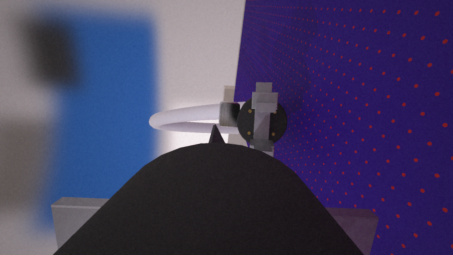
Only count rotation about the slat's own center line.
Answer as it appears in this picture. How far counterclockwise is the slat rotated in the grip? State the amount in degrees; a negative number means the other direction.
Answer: 29.1
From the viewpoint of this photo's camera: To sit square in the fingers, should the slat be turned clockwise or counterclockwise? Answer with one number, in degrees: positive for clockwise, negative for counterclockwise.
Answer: 29.1
